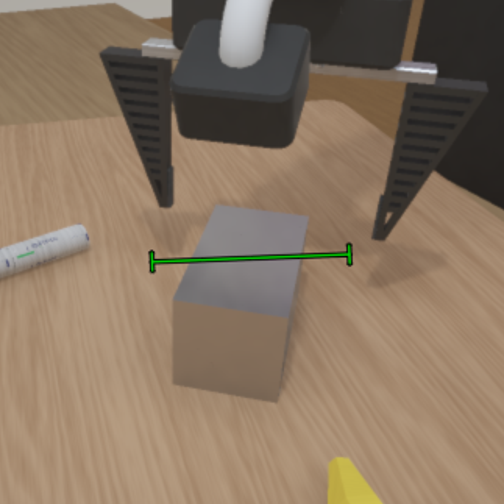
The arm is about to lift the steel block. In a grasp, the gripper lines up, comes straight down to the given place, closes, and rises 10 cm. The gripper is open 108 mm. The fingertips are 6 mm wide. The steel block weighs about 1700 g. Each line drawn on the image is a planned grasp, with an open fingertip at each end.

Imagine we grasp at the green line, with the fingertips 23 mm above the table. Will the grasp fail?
Yes.
